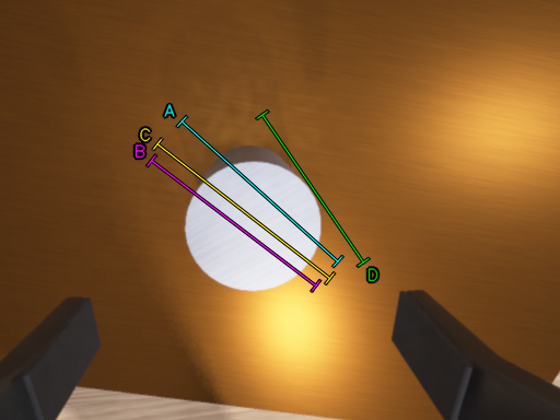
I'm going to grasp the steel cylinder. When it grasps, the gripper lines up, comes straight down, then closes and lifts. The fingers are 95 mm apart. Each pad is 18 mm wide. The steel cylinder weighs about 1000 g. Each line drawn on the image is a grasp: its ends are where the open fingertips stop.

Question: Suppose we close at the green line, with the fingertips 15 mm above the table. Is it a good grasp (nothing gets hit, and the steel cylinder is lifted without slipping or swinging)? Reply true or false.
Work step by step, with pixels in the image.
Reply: Open fingertips: [262, 115] and [363, 262]
Way in: clear.
The fingers overlap it by 48 mm from their tips.
They only catch its edge, so the first finger pushes it aside.
Answer: false
